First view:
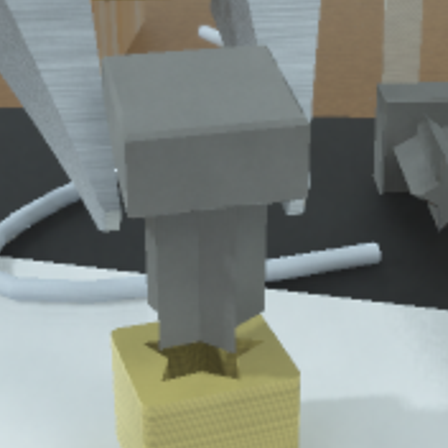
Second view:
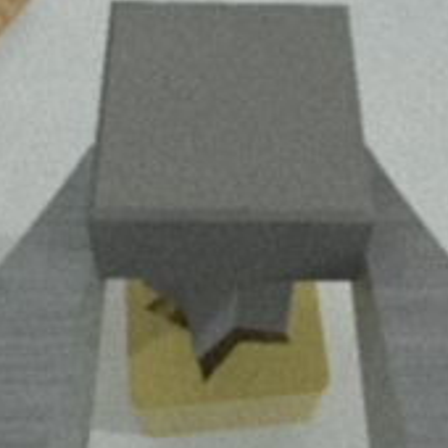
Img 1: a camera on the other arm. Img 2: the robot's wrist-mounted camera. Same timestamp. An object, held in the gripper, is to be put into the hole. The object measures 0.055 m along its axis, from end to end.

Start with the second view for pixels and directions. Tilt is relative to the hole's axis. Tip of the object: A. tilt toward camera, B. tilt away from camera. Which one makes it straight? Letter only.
B
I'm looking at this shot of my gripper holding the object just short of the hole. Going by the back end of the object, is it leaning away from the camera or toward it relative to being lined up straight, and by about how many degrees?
Away from the camera, 8°
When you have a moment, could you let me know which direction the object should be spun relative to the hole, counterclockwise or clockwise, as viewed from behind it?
Counterclockwise
